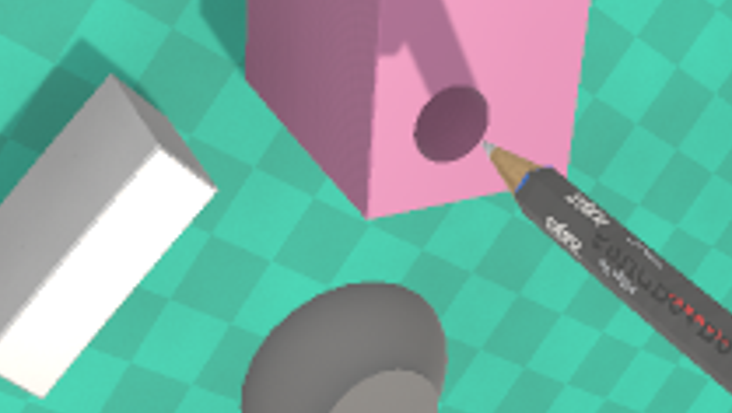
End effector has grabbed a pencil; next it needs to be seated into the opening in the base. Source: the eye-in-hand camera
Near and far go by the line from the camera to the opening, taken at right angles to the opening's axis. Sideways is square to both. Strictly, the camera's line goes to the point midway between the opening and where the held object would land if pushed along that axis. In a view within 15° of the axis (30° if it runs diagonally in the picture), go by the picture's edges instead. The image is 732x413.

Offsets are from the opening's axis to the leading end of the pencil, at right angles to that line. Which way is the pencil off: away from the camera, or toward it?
away
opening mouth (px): x=452, y=124
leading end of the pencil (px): x=483, y=143
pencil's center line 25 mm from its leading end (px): x=571, y=219
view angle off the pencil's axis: 43.2°
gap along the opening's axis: 3.7 mm
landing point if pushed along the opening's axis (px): x=472, y=133
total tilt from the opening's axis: 1.5°
